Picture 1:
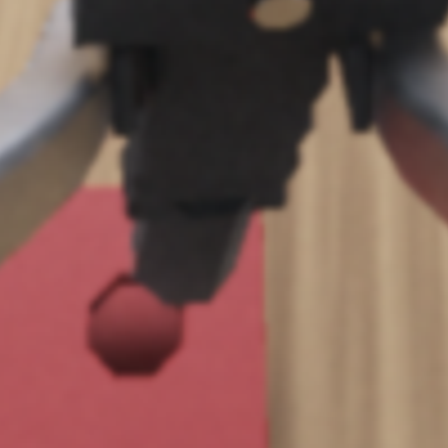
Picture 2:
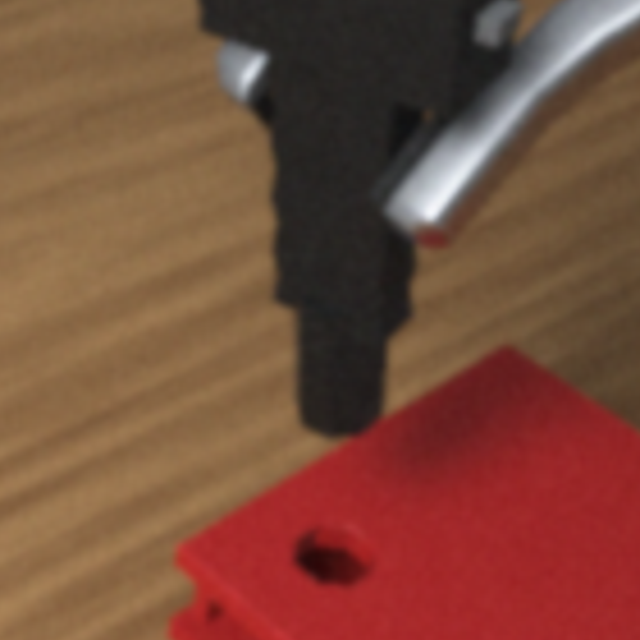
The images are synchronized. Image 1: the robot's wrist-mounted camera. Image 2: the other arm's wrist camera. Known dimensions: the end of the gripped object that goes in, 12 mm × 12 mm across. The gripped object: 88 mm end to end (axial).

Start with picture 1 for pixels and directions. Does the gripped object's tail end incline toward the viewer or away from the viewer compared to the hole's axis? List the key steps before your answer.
Tip at (181, 255)
30 mm back along its center line: (220, 114)
If it were straight, that would be at (192, 145)
The difference has a component of 33.8 px away from the viewer
At about 9.64 px/mm, that's 33.8 / 9.64 = 3.5 mm
Its tail end leans asin(3.5 / 30) = 7° that way, so its tip points toward the viewer
Answer: away

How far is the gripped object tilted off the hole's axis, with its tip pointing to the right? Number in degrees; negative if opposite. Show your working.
Tip at (181, 255)
30 mm back along its center line: (220, 114)
If it were straight, that would be at (192, 145)
The difference has a component of 26.9 px to the right
At about 9.82 px/mm, that's 26.9 / 9.82 = 2.7 mm
Its tail end leans asin(2.7 / 30) = 5° that way, so its tip points to the left
Answer: -5

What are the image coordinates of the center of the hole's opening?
(135, 324)

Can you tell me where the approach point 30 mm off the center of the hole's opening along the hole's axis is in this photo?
(138, 238)

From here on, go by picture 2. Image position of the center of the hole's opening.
(335, 554)

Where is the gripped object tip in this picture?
(339, 410)

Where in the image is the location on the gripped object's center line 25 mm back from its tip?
(343, 257)

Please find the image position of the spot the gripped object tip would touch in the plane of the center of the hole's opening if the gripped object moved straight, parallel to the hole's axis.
(312, 534)

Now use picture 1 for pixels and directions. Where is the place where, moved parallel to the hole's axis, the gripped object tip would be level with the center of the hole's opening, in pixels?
(175, 325)

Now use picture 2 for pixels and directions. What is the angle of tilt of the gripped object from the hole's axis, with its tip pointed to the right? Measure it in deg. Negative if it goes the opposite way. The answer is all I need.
+8

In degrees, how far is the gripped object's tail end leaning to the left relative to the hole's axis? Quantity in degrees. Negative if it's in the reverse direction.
+8

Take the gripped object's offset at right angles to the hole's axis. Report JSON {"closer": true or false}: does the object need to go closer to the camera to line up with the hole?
{"closer": true}

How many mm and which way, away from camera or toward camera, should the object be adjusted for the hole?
3.1 mm toward the camera.
